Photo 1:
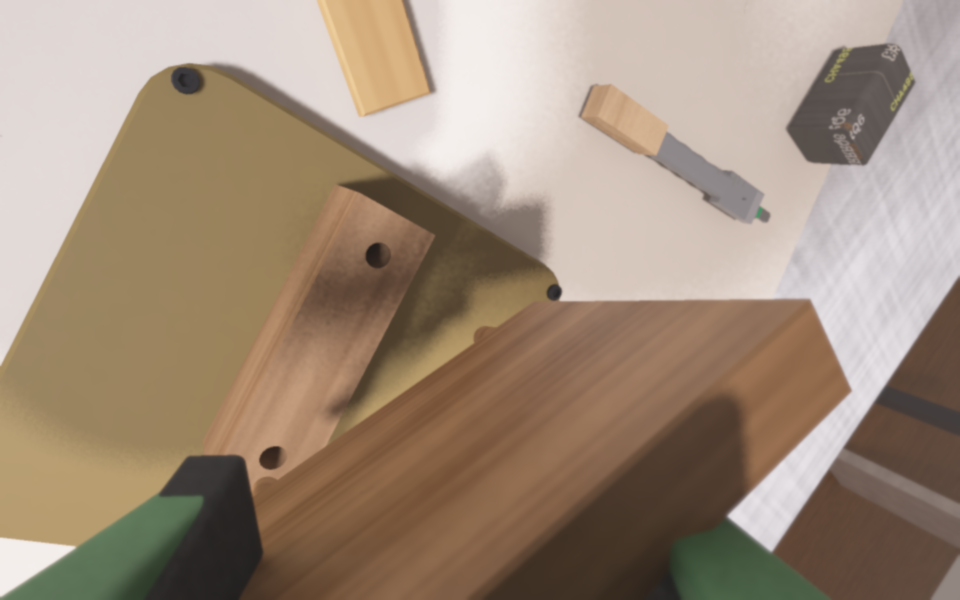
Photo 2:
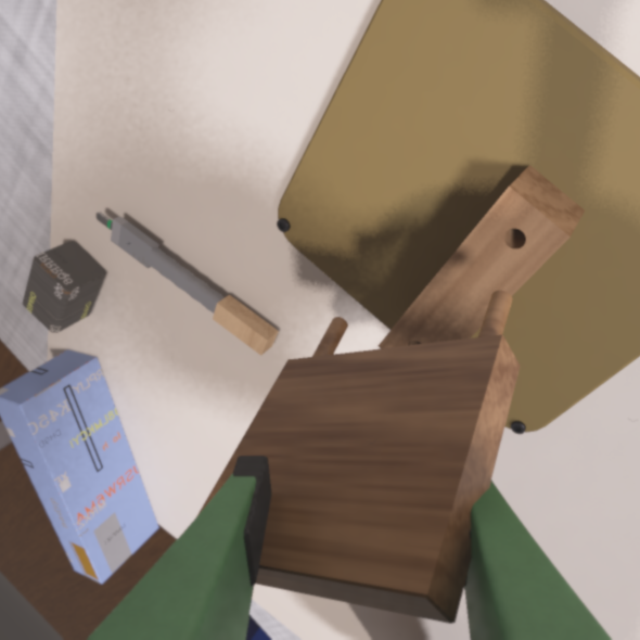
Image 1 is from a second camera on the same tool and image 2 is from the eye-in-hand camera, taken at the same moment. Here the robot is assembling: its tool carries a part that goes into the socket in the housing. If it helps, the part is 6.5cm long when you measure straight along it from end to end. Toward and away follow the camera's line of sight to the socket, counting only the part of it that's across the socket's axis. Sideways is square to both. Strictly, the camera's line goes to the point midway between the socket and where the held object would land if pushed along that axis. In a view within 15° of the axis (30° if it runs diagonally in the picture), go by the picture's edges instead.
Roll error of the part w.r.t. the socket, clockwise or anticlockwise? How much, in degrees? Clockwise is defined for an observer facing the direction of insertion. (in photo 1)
Clockwise, 34 degrees
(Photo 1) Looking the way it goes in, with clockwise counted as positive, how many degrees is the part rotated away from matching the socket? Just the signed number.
+34
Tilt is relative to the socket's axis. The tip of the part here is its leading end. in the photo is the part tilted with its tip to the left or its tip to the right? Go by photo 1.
right
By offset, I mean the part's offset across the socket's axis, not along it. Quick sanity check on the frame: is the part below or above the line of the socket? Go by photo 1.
Below
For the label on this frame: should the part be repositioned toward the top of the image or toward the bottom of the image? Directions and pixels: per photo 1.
Top
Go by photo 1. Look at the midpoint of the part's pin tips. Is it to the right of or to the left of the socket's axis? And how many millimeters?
Right, 5.6 mm
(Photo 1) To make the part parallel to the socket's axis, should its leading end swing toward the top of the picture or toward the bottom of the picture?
Up
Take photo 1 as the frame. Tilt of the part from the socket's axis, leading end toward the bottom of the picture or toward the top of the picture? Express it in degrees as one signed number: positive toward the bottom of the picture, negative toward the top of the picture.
17
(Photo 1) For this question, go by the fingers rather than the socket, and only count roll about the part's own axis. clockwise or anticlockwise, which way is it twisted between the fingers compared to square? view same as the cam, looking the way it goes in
anticlockwise
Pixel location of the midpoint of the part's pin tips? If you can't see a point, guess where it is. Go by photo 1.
x=382, y=407
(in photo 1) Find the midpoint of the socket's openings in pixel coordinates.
x=325, y=357
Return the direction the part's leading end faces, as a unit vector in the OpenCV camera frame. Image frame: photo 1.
[-0.36, 0.01, 0.93]
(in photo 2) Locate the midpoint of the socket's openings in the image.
x=460, y=298
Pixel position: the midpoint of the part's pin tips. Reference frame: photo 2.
x=414, y=309
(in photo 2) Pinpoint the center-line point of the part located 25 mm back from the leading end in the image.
x=377, y=393
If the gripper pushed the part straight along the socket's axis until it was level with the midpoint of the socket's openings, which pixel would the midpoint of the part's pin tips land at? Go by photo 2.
x=441, y=279
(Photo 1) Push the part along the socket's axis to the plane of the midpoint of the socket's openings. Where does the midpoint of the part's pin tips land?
x=355, y=370
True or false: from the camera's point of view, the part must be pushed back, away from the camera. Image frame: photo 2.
True
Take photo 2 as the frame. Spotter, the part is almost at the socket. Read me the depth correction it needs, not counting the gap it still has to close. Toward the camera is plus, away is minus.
-0.7 mm
